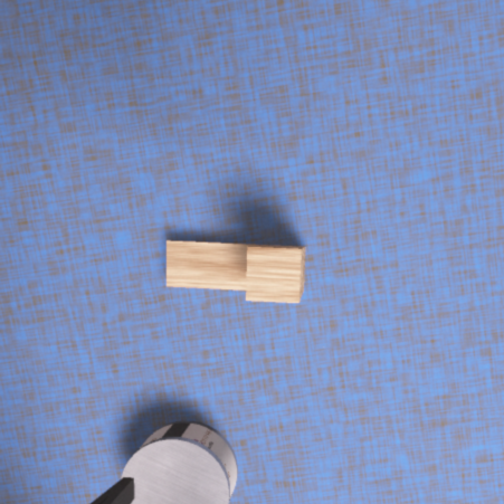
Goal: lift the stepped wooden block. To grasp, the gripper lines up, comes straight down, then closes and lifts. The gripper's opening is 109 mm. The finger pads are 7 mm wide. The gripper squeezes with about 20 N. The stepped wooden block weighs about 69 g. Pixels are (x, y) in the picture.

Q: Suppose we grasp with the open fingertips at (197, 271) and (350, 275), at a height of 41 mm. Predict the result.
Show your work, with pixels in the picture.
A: Way in: clear.
The fingers overlap it by 24 mm from their tips.
Width at the pads: 34 mm
Once gripped, the pads press on it head-on.
Weight: about 69 g
Center of mass: (258, 269), 15 mm horizontally from the middle of where it's gripped
The pads can hold that.
Answer: It's held firmly, and lifts cleanly.
